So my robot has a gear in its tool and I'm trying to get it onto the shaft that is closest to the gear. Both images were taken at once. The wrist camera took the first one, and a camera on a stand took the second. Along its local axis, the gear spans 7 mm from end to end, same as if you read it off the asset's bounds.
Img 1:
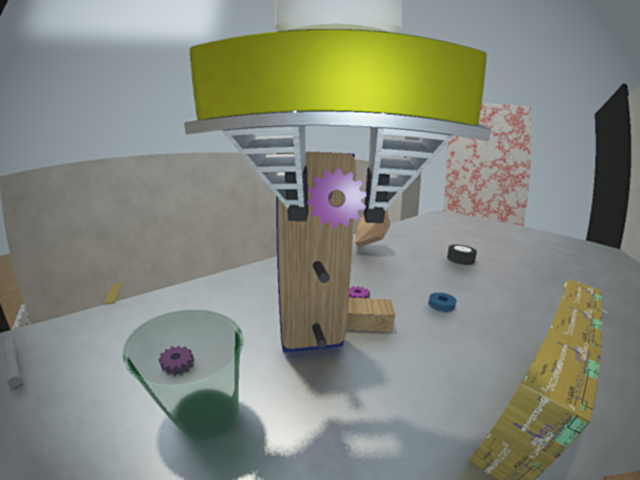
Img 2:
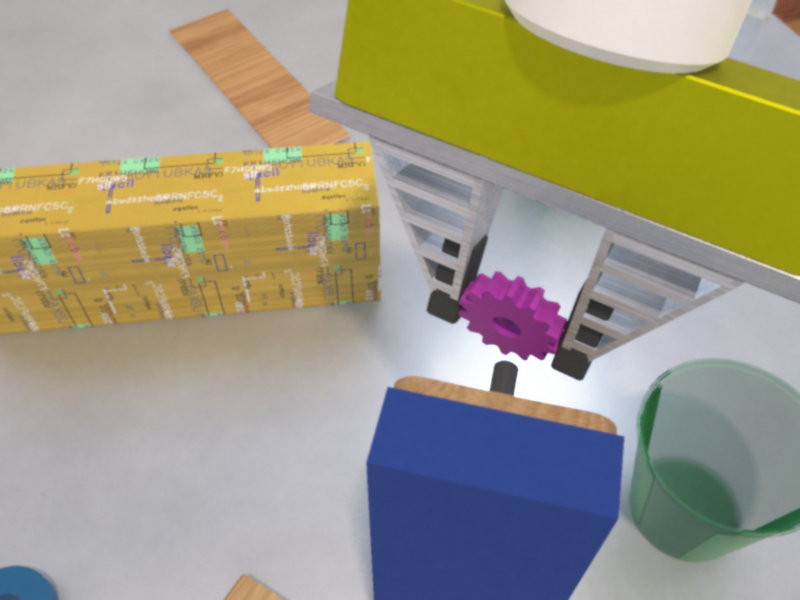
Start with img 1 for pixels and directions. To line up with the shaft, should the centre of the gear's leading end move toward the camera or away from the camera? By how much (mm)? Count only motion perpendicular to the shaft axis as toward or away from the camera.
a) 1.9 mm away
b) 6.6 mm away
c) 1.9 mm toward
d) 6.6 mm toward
c

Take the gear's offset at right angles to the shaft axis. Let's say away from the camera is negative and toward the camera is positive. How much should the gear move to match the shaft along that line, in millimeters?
+1.9 mm

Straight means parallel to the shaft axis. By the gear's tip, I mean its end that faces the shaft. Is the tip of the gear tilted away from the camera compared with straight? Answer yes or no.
yes
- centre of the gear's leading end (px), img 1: (336, 197)
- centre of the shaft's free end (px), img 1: (327, 194)
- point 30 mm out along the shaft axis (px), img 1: (343, 201)
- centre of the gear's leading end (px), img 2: (506, 327)
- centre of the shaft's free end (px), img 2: (506, 365)
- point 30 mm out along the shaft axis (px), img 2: (522, 276)
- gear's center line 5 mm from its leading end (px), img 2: (514, 313)
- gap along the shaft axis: 12.3 mm
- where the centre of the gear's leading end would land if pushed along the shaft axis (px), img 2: (499, 365)
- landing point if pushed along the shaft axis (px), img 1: (330, 195)
